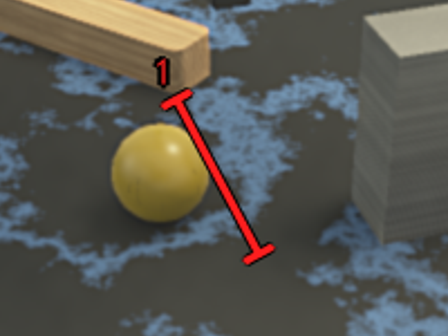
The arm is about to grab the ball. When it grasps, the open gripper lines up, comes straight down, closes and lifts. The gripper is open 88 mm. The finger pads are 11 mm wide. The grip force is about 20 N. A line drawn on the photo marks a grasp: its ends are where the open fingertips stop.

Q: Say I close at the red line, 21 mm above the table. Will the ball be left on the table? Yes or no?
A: Yes
